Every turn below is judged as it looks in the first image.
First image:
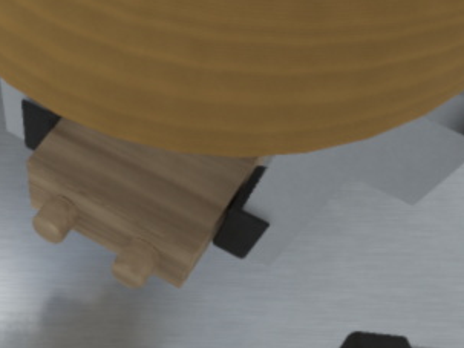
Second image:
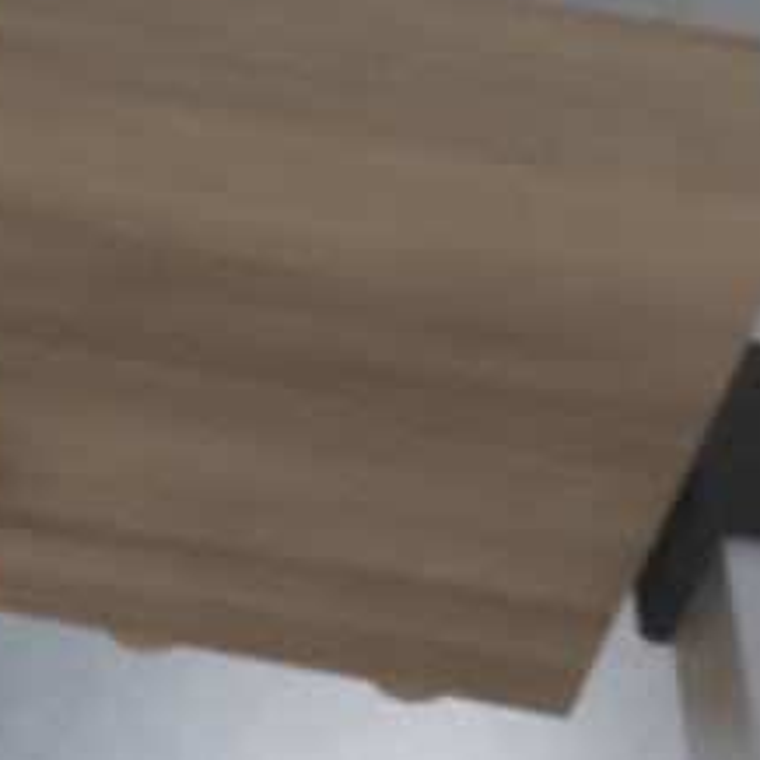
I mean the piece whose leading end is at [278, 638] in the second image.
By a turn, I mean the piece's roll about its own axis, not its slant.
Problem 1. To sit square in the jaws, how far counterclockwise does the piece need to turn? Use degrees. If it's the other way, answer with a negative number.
-3
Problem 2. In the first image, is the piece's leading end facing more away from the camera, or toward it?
Toward
